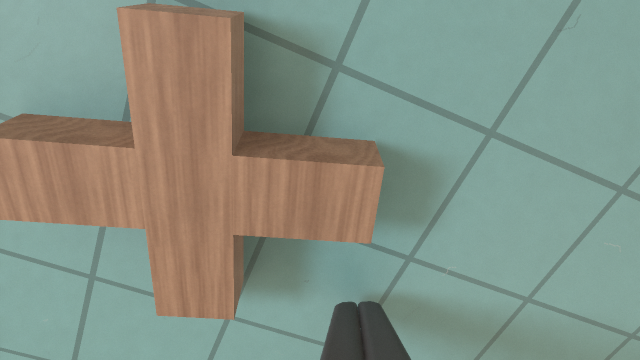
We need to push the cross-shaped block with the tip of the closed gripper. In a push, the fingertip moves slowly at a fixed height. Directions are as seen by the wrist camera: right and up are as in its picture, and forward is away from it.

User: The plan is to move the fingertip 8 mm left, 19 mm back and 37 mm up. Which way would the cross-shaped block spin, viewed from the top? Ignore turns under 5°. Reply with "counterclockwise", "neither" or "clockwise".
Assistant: counterclockwise
